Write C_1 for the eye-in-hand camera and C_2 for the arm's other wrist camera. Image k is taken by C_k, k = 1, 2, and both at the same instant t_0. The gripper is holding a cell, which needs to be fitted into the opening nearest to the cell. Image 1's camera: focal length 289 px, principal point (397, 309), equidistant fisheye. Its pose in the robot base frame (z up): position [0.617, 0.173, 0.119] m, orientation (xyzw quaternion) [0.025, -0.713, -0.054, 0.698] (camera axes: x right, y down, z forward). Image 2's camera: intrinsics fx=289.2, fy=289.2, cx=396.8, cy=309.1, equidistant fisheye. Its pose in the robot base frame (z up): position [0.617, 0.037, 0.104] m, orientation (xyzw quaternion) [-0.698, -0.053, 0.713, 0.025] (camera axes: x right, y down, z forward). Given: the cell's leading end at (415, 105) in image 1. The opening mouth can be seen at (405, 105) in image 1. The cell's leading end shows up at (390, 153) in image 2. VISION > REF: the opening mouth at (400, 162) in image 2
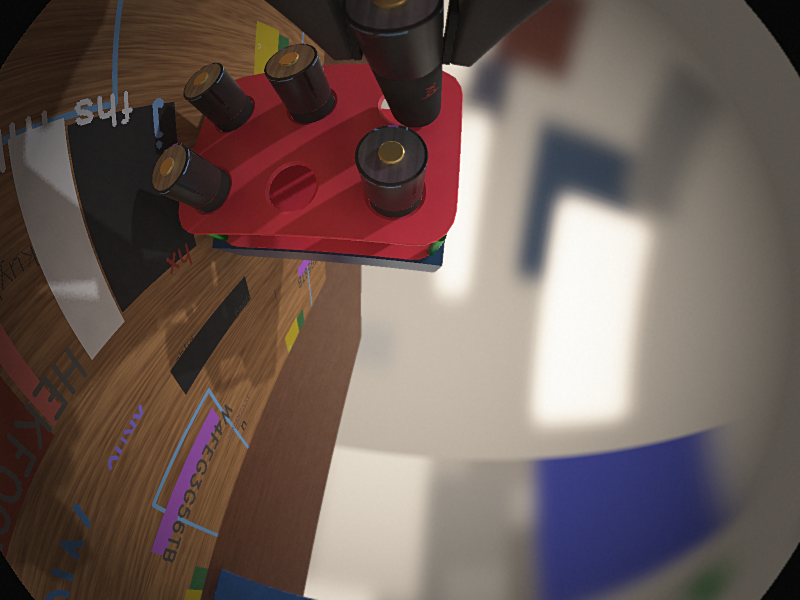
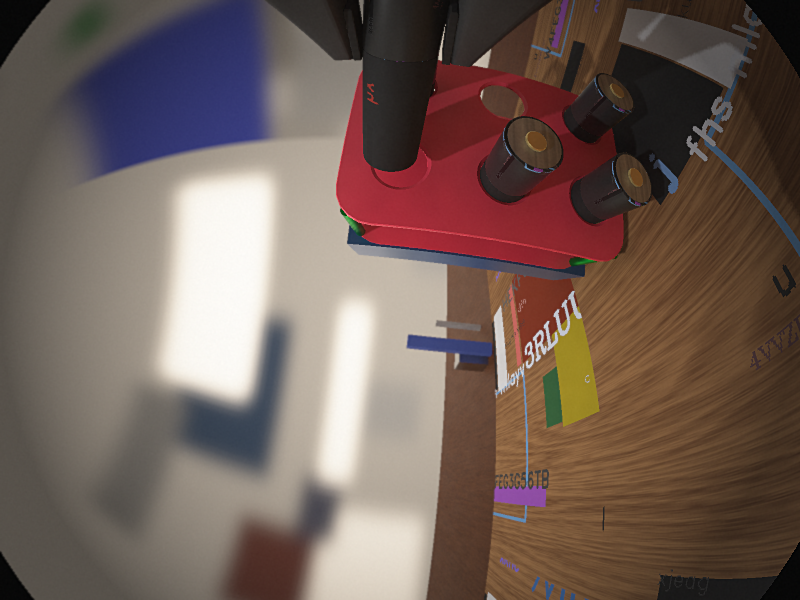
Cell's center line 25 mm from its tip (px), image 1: (410, 80)
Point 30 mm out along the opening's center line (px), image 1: (406, 57)
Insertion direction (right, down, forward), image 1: [0.02, -0.04, 1.00]
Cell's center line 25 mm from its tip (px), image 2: (395, 102)
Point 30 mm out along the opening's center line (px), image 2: (399, 119)
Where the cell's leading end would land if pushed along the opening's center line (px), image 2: (390, 156)
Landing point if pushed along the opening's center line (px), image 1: (415, 109)

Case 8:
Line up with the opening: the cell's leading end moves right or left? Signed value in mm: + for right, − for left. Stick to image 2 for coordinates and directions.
3.9

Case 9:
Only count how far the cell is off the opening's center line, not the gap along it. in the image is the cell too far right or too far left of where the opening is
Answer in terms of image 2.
too far left

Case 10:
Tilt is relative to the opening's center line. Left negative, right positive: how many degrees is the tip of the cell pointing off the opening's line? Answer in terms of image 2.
-7°

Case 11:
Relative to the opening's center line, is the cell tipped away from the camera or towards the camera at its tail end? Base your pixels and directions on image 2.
Away

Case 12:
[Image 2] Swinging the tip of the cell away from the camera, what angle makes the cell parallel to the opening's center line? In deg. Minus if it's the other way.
16

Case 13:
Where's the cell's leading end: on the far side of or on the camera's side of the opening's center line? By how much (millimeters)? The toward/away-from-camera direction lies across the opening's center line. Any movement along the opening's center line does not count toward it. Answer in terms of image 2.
2.9 mm to the far side

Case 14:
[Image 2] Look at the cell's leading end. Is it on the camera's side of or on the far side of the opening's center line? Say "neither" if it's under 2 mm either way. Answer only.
Far side

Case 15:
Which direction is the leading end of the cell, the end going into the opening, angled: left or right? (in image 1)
right

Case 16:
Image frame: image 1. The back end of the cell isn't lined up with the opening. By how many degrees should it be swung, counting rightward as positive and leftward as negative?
+5°
